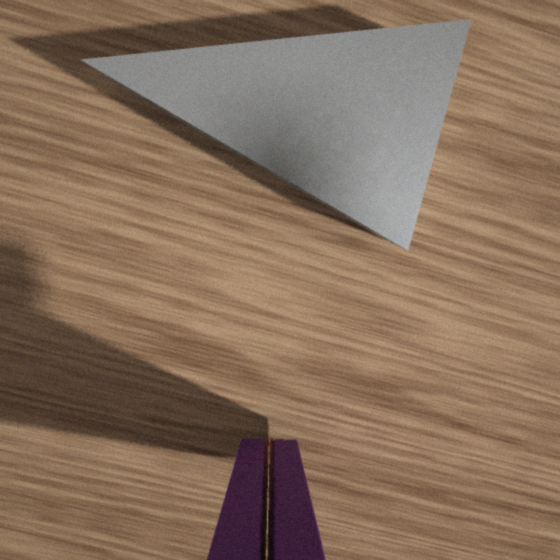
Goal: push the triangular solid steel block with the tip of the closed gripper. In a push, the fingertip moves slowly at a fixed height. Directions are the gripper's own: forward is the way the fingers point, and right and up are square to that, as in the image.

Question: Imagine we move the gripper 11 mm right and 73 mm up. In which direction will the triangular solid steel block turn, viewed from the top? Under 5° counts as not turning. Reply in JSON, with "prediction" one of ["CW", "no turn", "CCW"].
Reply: {"prediction": "CCW"}
